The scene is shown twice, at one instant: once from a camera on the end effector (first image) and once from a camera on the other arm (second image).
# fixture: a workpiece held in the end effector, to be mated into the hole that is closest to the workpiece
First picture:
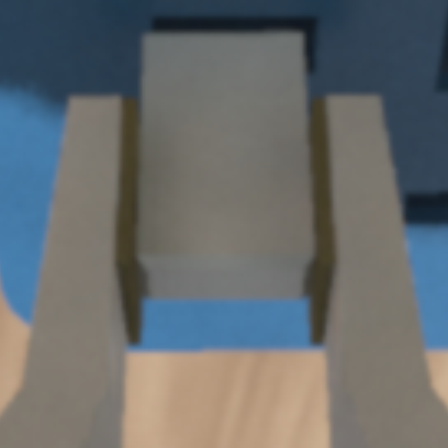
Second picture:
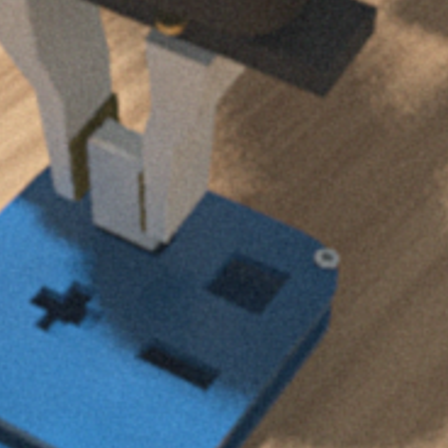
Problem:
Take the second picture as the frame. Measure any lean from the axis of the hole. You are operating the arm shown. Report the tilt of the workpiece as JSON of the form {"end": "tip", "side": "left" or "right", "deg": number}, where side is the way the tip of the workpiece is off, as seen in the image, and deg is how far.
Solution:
{"end": "tip", "side": "right", "deg": 3}

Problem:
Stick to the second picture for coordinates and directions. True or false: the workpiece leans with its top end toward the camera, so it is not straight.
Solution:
True

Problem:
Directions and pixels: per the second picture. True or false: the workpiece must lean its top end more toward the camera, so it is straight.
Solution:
False

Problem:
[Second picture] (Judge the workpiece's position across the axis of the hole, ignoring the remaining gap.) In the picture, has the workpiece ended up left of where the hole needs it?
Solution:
Yes
